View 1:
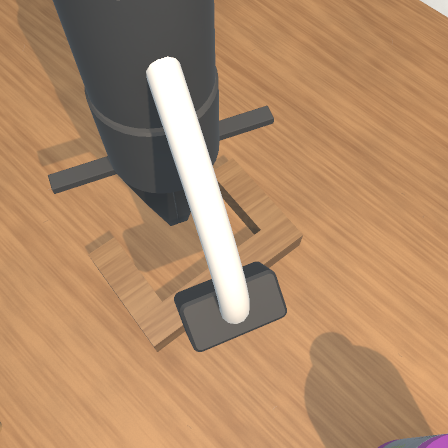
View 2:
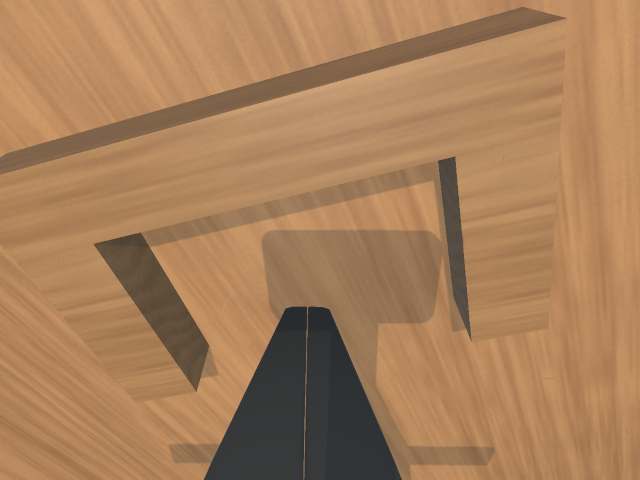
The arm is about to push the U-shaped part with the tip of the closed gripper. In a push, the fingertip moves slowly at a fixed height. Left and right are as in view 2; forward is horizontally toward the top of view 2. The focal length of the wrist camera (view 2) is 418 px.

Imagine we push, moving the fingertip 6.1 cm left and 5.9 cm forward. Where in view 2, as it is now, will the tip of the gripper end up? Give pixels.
[47, 132]

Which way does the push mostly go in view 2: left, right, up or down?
left

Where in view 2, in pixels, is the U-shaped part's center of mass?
[278, 213]

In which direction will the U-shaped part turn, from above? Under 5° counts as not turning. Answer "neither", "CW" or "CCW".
CW

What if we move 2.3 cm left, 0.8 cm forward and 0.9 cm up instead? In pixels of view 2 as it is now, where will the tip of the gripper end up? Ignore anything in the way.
[226, 316]

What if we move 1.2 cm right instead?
[343, 311]

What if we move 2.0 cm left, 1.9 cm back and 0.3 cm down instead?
[252, 346]

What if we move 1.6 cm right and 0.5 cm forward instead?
[357, 299]

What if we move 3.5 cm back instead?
[309, 381]
